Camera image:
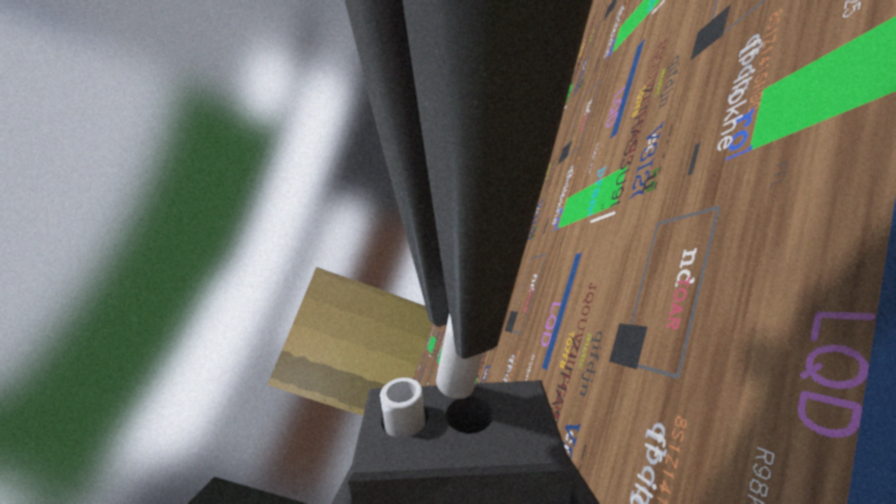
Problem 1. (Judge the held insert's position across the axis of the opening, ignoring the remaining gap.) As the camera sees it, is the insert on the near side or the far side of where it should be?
the far side
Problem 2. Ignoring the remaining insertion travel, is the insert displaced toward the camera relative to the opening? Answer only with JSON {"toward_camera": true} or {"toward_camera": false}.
{"toward_camera": false}
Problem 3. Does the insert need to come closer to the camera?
Yes.
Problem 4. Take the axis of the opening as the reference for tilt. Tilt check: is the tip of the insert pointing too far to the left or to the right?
left
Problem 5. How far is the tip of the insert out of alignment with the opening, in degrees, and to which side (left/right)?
11.3 degrees, left
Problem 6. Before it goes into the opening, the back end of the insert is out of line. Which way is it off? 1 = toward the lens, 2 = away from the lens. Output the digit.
1
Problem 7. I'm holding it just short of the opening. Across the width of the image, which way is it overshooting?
To the left.
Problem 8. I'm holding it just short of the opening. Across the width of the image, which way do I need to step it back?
To the right.
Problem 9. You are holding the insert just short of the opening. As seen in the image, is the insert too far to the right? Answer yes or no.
No
